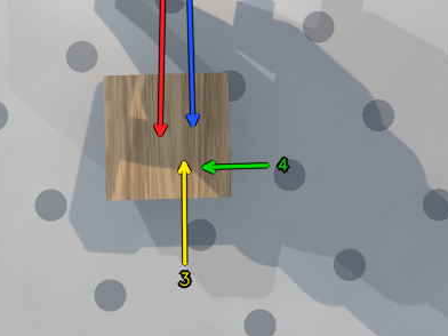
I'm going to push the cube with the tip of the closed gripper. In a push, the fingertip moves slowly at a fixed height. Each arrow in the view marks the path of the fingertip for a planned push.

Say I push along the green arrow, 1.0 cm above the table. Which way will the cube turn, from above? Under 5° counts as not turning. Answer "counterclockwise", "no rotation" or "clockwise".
clockwise
